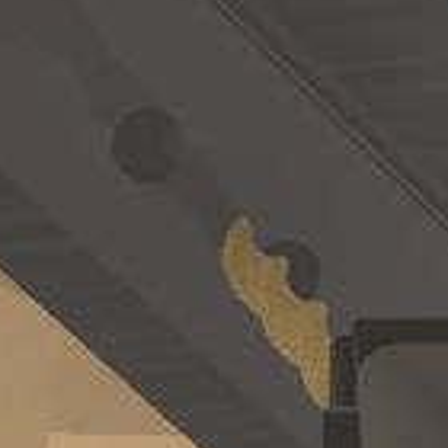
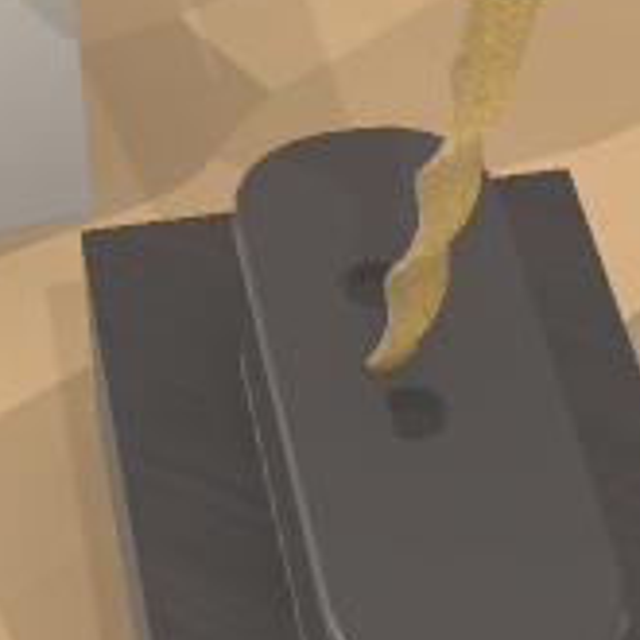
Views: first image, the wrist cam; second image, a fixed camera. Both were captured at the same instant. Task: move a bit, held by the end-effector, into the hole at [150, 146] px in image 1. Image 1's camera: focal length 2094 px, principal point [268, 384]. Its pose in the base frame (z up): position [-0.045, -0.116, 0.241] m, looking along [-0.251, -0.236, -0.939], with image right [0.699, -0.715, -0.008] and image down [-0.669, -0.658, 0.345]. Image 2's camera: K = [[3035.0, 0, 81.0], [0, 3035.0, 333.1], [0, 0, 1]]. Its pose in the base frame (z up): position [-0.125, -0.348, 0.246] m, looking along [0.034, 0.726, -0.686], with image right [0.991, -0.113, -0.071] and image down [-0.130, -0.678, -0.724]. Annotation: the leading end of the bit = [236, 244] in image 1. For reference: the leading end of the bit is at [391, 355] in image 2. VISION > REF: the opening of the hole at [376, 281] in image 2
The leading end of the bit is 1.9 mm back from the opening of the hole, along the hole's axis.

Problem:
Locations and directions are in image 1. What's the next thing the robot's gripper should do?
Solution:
Swing the bit's back end 13° left and 2° farther from the camera, pivoting on its leading end. Shift the bit 0.94 cm left and 0.75 cm closer to the camera. Then push it straight in.

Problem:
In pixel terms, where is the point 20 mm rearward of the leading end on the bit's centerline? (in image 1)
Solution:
[287, 308]

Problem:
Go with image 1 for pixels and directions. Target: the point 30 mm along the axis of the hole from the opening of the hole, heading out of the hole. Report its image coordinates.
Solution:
[127, 236]

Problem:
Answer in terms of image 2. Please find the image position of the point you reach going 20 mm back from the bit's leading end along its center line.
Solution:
[437, 214]

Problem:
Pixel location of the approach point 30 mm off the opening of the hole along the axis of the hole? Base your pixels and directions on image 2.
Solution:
[374, 30]

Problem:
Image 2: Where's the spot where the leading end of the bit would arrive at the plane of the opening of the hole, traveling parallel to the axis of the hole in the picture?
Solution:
[392, 369]

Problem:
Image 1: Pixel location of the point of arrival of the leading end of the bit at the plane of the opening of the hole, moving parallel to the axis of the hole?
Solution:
[237, 239]

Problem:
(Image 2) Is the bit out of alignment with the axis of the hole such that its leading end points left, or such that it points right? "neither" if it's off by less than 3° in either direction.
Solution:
left
